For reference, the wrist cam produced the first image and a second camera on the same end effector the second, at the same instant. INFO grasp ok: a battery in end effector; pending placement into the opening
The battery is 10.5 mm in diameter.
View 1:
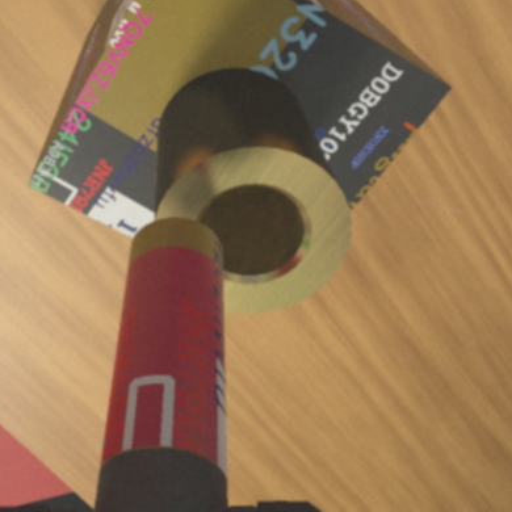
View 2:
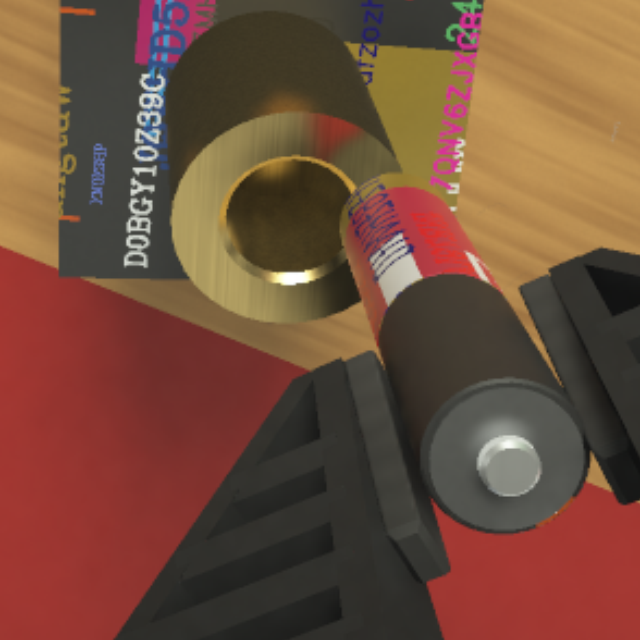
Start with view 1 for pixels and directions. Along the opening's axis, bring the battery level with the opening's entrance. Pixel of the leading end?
[176, 222]

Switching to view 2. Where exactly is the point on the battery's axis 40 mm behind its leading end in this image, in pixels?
[491, 428]

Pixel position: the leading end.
[394, 224]

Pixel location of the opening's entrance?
[291, 221]

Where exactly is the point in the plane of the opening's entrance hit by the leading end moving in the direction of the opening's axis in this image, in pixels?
[383, 195]

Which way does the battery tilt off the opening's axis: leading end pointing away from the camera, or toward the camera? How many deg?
Away, 11 deg

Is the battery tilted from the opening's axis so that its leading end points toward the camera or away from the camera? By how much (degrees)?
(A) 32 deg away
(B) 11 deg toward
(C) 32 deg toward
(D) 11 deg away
D

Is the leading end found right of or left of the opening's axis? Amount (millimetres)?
Right, 9 mm

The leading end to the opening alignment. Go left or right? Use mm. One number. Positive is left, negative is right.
9

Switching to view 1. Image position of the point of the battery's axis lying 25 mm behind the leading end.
[163, 469]

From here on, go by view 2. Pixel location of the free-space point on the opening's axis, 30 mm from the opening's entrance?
[335, 413]

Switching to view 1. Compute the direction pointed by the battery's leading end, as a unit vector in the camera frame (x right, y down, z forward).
[0.07, -0.56, 0.82]

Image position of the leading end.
[176, 249]

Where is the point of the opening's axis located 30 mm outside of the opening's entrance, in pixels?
[295, 444]

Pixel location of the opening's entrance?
[252, 235]

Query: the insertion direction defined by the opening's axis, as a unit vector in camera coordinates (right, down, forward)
[0.01, -0.40, 0.92]

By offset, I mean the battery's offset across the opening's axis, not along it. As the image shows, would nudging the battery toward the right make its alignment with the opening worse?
No

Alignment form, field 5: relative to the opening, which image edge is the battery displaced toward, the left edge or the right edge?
Left edge

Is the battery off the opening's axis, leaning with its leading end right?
Yes

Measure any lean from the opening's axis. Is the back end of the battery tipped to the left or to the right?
left
